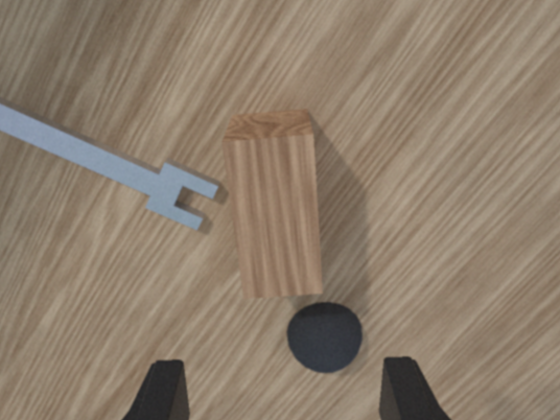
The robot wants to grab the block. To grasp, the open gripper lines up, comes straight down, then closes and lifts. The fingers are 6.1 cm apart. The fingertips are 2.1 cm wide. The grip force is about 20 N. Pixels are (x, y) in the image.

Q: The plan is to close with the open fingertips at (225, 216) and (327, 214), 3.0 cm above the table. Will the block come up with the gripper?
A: Yes
